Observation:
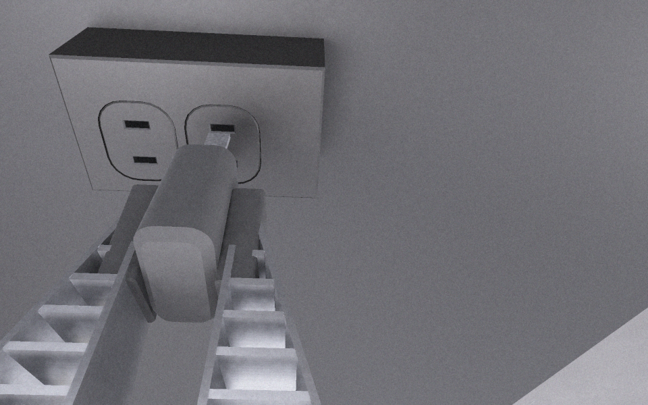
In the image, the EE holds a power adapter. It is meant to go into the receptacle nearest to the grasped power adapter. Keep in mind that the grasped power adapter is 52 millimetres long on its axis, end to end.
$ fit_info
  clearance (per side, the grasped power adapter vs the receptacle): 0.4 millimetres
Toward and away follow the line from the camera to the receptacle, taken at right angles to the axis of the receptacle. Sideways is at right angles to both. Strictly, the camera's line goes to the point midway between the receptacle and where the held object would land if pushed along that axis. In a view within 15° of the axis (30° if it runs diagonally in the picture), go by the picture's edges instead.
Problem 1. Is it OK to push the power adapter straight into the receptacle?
Yes. It's lined up and straight, so slide it straight in.

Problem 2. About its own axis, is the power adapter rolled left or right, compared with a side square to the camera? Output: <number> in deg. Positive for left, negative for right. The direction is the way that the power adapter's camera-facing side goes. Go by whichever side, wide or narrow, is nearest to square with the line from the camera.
+20
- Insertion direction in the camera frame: [0.00, -0.60, 0.80]
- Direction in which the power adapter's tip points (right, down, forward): [0.00, -0.60, 0.80]
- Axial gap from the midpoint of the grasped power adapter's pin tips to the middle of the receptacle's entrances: 3.9 mm
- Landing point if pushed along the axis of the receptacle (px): [223, 146]
